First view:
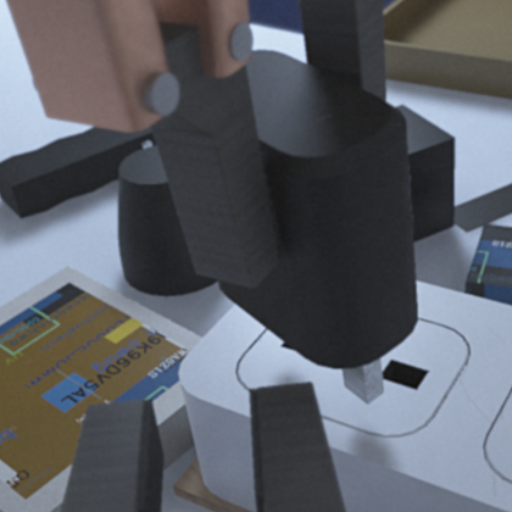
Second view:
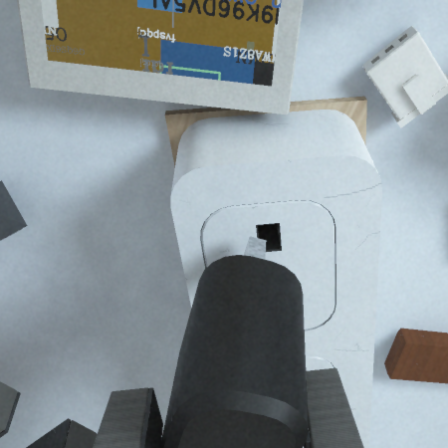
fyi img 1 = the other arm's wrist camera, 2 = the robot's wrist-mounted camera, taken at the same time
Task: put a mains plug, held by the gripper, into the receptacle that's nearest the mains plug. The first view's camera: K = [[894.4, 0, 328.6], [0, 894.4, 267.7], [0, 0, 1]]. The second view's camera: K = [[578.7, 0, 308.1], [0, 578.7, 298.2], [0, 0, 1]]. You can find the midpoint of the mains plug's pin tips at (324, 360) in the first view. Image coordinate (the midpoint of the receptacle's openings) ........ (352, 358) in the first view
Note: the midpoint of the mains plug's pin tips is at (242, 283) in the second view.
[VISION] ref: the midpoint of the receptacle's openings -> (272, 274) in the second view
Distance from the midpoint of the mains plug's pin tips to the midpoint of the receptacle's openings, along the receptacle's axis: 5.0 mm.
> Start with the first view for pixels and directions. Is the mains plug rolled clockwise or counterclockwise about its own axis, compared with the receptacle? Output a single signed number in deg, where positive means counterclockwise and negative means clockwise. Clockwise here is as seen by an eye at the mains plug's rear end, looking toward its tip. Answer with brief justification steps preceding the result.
Across its tip, its midline runs from (316, 366) to (332, 355)
Matched to the receptacle, that would run from (319, 368) to (330, 353)
So it's rolled about 21° clockwise
Answer: -21
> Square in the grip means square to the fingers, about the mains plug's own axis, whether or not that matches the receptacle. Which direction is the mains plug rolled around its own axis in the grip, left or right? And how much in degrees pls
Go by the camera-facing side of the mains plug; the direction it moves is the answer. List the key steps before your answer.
Across its tip, its midline runs from (316, 366) to (332, 355)
Square in the fingers, that would run from (319, 368) to (330, 353)
So it's rolled about 21° left
Answer: left, 21 deg
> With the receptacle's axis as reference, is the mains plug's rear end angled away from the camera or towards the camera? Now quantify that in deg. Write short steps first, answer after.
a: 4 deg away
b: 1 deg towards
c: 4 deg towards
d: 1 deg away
If it were straight, the mains plug would be seen about 48° from end-on
It's seen about 44° from end-on
Its rear end leans 48 - 44 = 4° towards the camera, so its tip points away from the camera
Answer: c
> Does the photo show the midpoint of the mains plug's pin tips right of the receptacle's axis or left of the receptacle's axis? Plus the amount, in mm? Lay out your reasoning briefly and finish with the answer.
Tip at (324, 360), receptacle at (352, 358)
Gap along the axis ≈ 5.0 mm
Pushed straight in, it lands at (326, 380)
Its miss has a component of 27.9 px left
Scale that way ≈ 5.15 px/mm
Offset = 27.9 / 5.15 = 5.4 mm
Answer: left, 5.4 mm
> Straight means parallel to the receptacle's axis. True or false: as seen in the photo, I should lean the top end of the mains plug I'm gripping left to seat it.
False
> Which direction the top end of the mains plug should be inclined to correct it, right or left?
It should be inclined to the right.
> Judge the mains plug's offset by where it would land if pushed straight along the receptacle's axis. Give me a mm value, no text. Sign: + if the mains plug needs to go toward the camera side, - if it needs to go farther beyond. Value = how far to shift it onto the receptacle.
-5.6
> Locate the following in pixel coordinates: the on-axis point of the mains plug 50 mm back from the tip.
(288, 134)
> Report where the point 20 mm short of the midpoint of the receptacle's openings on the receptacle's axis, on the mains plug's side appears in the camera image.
(346, 277)
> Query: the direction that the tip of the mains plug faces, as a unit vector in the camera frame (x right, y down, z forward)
[0.11, 0.76, 0.64]
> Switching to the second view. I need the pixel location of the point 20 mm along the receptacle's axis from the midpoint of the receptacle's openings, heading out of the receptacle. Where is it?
(277, 324)
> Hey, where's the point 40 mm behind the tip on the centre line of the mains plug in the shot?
(231, 406)
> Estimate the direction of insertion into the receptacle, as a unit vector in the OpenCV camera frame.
[-0.11, -0.62, 0.78]
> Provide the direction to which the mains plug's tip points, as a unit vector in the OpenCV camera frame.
[-0.03, -0.62, 0.78]
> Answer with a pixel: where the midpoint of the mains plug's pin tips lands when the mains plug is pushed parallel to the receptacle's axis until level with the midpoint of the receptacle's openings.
(242, 271)
